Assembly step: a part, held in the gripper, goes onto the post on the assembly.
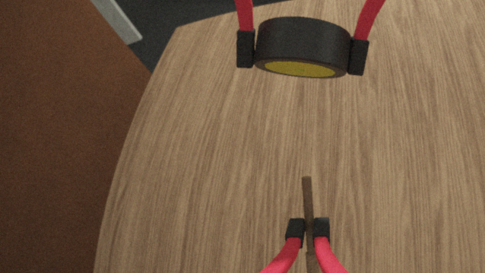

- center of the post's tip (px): [306, 177]
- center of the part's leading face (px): [299, 69]
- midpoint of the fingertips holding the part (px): [300, 68]
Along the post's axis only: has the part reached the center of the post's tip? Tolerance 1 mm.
no
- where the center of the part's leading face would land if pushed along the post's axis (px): [305, 177]
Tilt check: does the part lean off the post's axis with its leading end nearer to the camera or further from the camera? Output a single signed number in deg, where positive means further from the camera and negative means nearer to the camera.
-2
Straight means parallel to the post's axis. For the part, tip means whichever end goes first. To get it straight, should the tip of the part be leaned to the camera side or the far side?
Lean it 2° to the far side.
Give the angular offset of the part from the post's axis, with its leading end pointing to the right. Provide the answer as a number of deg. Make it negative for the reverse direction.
-9
